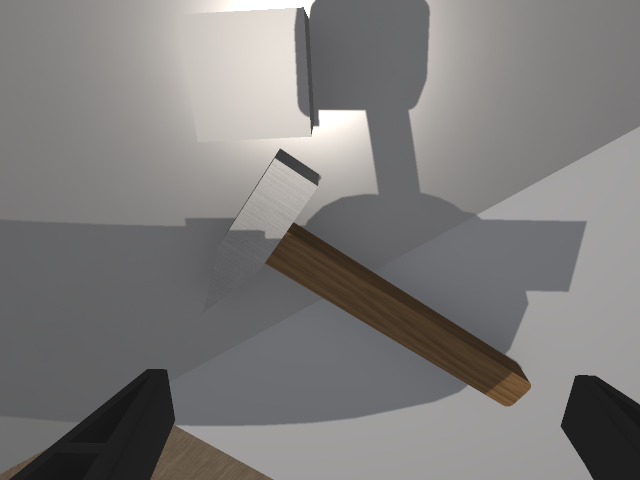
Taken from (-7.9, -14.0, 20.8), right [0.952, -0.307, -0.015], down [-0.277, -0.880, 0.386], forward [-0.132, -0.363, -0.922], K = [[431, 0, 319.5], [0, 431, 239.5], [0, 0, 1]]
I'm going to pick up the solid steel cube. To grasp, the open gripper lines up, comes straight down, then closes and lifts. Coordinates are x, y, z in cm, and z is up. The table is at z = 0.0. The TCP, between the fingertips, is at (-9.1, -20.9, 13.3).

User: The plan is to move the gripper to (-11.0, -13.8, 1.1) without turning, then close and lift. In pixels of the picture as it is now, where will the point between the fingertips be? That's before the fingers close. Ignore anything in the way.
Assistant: (258, 79)

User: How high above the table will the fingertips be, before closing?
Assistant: 1.1 cm

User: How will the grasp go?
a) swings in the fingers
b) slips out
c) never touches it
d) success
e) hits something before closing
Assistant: d
